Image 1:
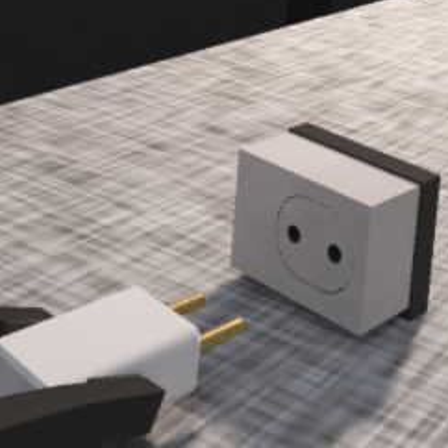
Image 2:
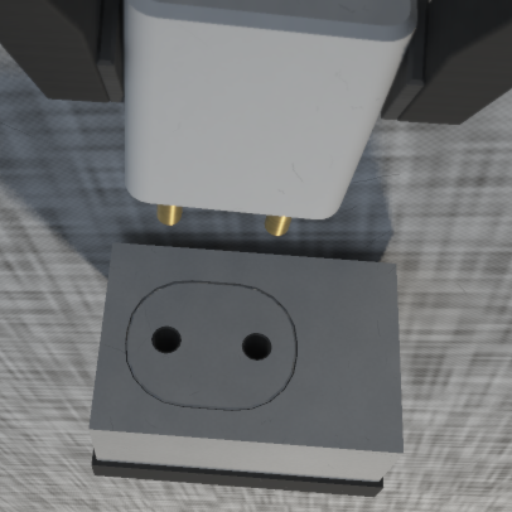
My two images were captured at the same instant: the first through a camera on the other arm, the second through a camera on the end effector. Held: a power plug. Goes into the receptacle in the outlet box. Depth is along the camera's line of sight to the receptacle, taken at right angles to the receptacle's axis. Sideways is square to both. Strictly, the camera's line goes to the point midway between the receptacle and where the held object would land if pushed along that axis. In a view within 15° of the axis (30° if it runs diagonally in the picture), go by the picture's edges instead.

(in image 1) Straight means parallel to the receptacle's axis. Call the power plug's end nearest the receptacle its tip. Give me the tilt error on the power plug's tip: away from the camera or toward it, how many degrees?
Toward the camera, 2°
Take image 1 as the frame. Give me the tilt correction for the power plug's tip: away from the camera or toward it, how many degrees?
Away from the camera, 2°
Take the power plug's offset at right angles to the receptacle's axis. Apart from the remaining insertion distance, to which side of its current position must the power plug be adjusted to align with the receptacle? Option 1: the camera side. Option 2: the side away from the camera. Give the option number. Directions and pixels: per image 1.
1
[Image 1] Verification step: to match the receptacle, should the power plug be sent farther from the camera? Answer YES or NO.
NO
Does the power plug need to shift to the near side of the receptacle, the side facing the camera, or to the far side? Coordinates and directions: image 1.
near
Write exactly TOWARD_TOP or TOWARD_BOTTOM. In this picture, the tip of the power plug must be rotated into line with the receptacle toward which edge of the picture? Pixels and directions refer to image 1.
TOWARD_TOP
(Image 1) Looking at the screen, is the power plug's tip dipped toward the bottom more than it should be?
Yes
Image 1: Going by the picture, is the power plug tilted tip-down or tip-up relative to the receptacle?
tip-down
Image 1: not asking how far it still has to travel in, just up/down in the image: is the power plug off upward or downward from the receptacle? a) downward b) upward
a
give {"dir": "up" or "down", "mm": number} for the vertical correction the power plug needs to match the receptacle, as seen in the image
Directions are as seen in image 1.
{"dir": "up", "mm": 6.7}
